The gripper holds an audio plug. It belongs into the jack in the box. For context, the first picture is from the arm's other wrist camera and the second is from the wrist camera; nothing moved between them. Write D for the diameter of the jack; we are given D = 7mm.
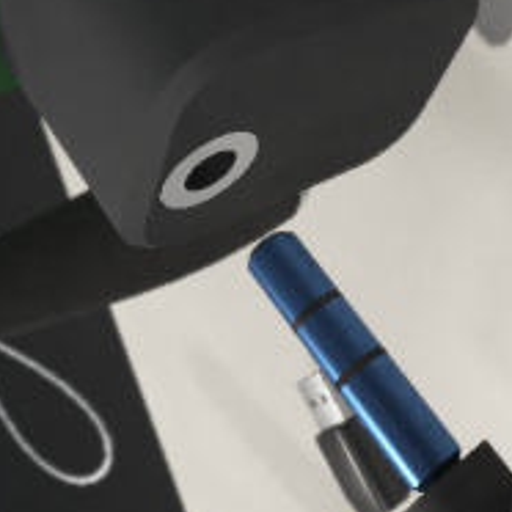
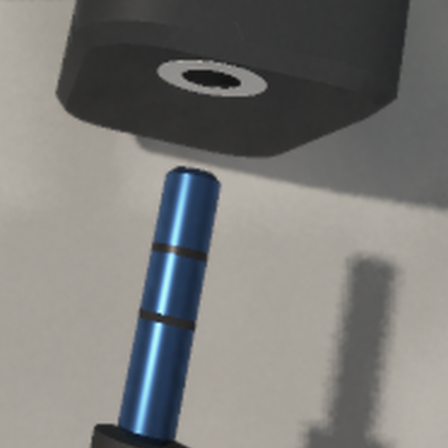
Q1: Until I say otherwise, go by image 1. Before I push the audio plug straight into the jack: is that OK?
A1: Yes. It's lined up and straight, so guide it straight in.
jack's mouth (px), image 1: (211, 170)
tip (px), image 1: (266, 244)
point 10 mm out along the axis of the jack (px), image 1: (260, 236)
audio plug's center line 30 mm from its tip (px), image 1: (442, 477)
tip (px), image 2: (194, 171)
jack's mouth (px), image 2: (211, 79)
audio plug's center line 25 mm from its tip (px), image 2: (153, 392)
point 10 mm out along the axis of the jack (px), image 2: (196, 160)
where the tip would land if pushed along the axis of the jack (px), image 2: (211, 79)
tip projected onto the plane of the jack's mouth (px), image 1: (211, 170)
